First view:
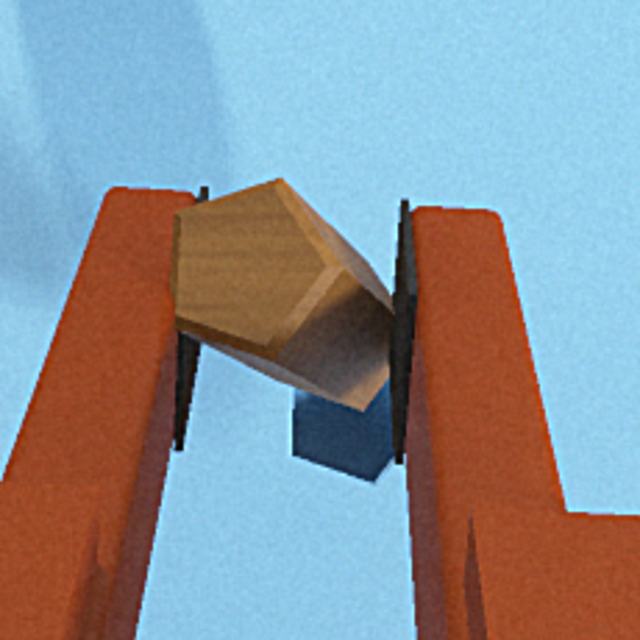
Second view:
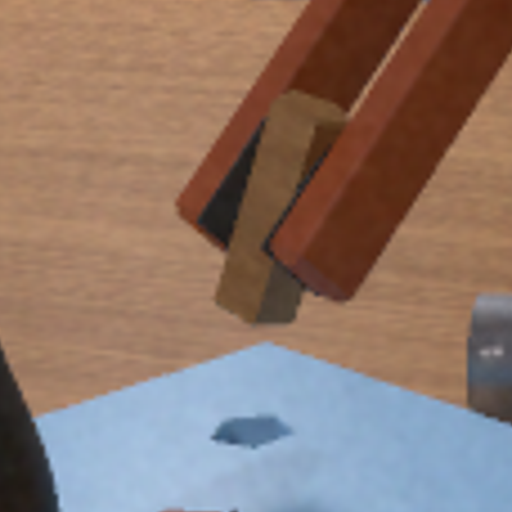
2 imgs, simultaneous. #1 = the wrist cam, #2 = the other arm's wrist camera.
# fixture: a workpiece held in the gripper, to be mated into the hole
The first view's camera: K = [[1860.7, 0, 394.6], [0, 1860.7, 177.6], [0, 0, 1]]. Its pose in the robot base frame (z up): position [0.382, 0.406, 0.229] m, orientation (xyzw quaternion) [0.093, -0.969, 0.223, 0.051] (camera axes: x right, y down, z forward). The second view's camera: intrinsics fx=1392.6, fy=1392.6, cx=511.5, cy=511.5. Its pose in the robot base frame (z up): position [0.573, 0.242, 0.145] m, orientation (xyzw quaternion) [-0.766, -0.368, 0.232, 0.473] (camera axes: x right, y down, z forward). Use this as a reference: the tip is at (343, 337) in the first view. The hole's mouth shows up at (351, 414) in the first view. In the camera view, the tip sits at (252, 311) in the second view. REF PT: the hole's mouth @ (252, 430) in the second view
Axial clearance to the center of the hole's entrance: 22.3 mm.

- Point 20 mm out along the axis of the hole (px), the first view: (377, 347)
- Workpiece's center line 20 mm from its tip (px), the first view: (293, 301)
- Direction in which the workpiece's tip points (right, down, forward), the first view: [0.17, 0.22, 0.96]
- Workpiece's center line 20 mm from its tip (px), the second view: (287, 200)
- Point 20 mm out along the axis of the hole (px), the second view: (241, 320)
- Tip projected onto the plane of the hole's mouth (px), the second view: (264, 435)
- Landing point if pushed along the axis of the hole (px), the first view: (318, 413)

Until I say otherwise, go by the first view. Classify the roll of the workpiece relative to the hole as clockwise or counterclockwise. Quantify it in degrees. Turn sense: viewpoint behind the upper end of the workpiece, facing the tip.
3 degrees clockwise

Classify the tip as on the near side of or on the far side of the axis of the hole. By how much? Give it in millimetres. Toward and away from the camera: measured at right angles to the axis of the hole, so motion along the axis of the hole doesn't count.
1 mm to the near side

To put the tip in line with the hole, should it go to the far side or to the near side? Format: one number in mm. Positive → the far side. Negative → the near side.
1

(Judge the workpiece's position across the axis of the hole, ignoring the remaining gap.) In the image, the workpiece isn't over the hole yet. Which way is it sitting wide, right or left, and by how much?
Left, 3 mm

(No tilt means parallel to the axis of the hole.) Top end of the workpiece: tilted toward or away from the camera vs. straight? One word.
toward

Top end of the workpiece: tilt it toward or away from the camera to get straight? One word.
away

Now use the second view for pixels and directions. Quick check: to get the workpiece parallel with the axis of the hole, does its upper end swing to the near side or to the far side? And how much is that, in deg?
8 degrees to the far side
